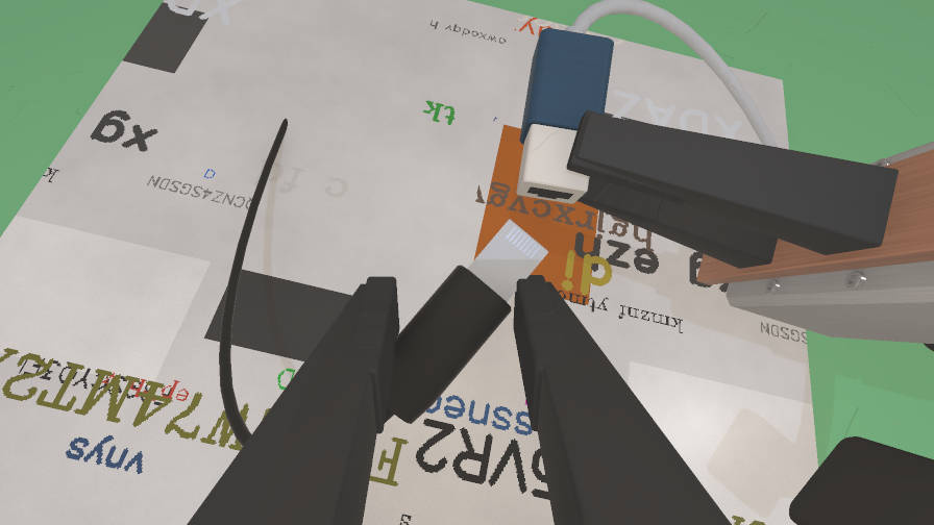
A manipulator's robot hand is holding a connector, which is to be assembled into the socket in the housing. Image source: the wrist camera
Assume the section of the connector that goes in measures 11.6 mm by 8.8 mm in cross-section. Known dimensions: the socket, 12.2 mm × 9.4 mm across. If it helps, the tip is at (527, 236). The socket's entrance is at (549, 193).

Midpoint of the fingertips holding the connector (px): (456, 303)
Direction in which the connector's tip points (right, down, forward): [0.65, -0.76, 0.07]
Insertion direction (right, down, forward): [0.16, -0.98, 0.11]
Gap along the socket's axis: 17.5 mm
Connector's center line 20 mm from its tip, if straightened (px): (514, 322)
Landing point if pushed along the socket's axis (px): (538, 164)
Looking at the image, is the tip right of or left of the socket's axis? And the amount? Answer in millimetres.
3.9 mm left
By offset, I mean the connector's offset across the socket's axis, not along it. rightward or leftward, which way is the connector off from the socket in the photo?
leftward
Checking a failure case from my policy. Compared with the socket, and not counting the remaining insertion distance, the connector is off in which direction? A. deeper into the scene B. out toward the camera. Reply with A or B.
B
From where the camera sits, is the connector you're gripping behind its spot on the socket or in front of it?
In front
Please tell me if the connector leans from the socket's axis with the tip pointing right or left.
Right
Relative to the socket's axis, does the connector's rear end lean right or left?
Left
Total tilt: 31°
